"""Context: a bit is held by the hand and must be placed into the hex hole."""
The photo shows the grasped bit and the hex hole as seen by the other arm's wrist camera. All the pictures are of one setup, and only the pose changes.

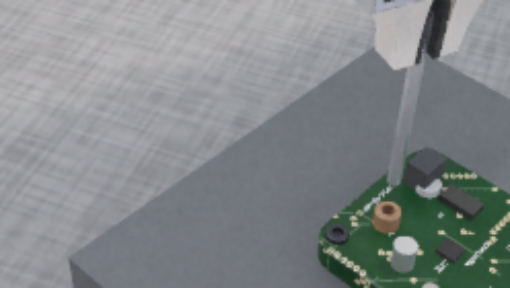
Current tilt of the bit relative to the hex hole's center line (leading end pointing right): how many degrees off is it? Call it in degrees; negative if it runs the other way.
0

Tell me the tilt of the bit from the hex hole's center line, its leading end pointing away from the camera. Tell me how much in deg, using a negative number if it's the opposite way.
0

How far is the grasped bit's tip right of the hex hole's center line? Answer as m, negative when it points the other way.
0.0000

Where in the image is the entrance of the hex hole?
(388,209)

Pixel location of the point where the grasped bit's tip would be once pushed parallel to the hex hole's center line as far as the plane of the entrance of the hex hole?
(388,209)

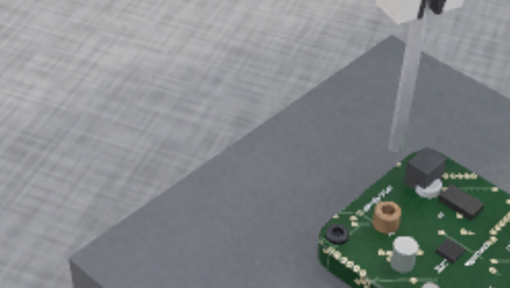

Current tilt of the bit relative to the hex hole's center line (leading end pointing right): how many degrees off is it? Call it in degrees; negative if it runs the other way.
0

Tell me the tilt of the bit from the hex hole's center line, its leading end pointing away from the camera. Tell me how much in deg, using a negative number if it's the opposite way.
-1

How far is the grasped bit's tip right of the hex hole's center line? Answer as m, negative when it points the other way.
-0.0012

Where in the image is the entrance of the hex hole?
(388,209)

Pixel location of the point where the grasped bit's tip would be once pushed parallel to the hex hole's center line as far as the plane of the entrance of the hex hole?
(383,209)

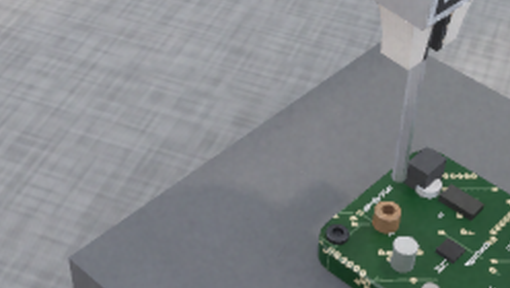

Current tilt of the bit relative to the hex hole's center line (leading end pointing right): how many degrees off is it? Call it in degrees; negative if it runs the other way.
+1

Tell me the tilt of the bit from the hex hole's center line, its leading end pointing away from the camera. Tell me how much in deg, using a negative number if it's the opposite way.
-1

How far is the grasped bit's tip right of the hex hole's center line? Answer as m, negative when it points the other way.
+0.0010

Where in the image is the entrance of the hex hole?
(388,209)

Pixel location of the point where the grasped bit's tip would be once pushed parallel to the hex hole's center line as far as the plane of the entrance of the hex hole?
(392,206)

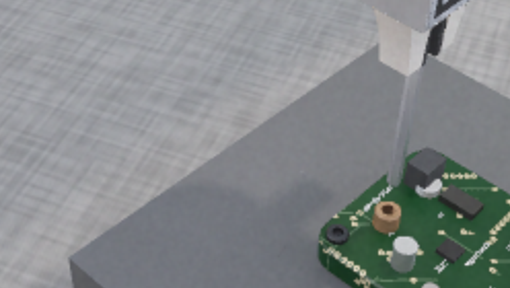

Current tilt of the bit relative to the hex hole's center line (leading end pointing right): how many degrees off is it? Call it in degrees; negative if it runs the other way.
0

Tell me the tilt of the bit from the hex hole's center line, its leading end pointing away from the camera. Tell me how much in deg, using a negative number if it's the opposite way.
0

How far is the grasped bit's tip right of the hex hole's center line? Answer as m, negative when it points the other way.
0.0000

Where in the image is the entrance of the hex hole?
(388,209)

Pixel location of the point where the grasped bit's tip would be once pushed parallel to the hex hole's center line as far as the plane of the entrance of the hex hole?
(388,209)
